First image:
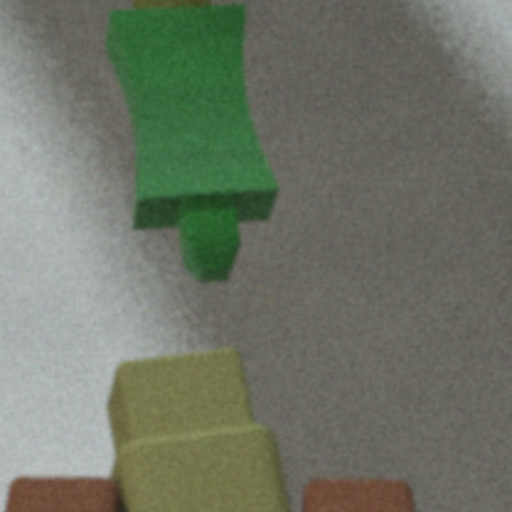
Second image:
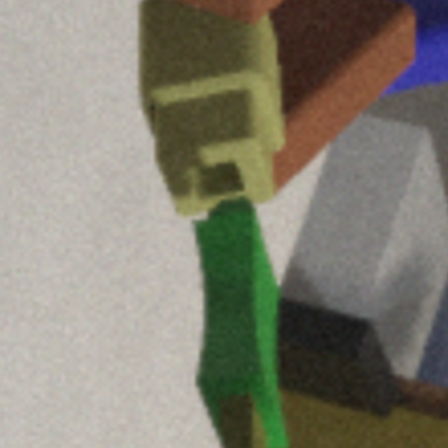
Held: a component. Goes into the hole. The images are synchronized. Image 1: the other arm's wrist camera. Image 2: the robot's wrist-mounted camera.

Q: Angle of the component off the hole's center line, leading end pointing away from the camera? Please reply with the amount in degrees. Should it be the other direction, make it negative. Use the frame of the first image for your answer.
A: -1
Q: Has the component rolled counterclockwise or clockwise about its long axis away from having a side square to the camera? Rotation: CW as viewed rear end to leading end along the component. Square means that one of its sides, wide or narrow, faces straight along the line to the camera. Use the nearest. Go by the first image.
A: Counterclockwise
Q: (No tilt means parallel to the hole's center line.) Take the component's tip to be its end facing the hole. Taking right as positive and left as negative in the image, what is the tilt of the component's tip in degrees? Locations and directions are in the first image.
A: -2°
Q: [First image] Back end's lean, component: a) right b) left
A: a
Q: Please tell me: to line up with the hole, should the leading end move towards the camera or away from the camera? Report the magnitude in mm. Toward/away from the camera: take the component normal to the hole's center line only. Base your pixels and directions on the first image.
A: Away, 2 mm
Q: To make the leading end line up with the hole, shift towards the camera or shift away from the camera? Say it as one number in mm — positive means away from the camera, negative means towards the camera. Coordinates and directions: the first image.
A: 2
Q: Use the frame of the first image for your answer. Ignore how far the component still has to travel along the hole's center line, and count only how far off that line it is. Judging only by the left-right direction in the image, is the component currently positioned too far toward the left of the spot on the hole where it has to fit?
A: No
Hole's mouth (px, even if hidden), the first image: (170, 376)
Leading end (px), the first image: (215, 275)
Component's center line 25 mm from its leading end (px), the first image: (176, 33)
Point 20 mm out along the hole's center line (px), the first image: (131, 176)
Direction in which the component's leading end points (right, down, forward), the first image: [0.15, 0.95, -0.27]
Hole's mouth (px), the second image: (215, 181)
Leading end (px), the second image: (234, 205)
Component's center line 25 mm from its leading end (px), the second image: (242, 409)
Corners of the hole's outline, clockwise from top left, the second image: (185, 171), (234, 161), (245, 192), (197, 201)
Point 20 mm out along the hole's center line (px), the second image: (223, 335)
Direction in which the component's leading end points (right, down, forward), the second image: [0.03, -0.81, 0.59]
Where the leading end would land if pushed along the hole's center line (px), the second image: (231, 146)
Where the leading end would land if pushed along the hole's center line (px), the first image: (232, 357)
